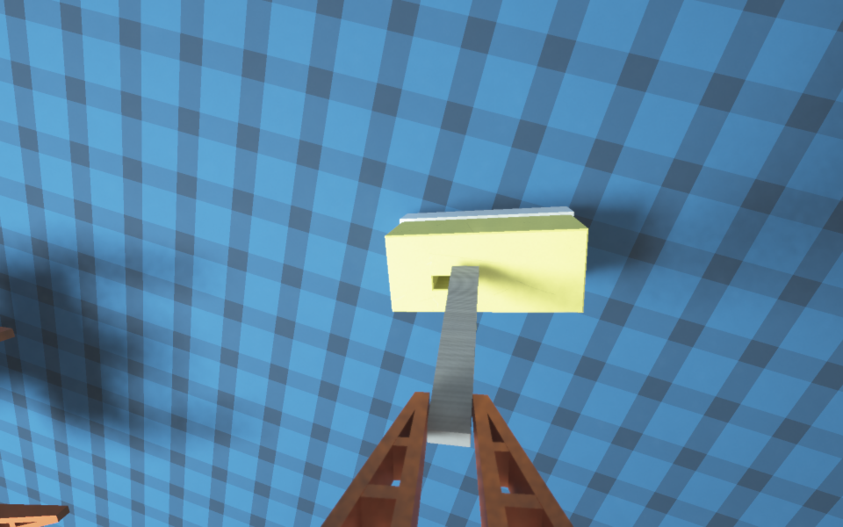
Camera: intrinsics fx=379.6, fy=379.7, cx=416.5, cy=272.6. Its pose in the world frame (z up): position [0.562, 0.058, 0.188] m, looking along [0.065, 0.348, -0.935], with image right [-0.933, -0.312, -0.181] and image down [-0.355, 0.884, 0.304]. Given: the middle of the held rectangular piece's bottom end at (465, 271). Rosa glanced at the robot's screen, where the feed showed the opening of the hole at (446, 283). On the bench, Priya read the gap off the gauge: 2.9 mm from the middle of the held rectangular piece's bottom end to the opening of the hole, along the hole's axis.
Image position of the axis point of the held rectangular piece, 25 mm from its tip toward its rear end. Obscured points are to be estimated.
(460, 315)
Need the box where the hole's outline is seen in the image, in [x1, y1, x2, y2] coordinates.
[432, 276, 459, 289]
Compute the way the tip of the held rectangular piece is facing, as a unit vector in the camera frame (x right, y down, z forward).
[0.16, -0.57, 0.81]
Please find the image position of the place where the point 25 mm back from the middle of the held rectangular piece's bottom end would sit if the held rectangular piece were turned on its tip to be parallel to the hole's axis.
(460, 295)
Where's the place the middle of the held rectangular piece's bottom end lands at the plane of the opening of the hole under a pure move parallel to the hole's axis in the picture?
(465, 269)
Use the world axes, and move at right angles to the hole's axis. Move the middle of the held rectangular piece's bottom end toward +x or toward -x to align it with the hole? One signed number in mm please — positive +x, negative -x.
5.2
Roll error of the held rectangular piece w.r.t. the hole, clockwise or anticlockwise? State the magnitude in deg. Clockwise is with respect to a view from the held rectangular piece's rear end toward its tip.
3° clockwise
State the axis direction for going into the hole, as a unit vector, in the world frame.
[0.00, 0.00, -1.00]
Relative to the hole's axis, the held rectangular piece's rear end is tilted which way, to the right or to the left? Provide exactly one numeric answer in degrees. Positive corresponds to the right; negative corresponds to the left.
4
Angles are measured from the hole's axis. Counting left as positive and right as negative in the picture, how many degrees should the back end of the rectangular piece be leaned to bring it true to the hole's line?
4°
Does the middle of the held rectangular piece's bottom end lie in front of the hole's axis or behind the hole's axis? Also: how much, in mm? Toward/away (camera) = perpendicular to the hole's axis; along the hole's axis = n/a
7.5 mm in front
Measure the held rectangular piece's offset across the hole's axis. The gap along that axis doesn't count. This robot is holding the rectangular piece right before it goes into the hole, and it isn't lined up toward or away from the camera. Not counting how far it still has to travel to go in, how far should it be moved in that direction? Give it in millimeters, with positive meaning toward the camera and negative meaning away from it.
-7.5 mm
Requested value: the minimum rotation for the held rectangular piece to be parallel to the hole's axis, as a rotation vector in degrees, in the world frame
[16, 6, 0]
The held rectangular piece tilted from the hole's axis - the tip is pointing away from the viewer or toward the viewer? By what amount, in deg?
17° toward
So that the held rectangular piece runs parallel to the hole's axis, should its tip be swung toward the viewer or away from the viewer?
Away
